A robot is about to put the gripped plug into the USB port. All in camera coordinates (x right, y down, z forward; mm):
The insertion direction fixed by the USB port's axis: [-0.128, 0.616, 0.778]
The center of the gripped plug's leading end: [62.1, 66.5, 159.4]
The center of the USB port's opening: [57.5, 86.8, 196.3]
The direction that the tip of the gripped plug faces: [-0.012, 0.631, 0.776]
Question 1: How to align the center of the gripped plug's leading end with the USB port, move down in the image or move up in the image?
Up

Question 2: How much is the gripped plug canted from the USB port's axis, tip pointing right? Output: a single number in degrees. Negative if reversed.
7

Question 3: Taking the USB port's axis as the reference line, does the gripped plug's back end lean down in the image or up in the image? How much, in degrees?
1 degree up
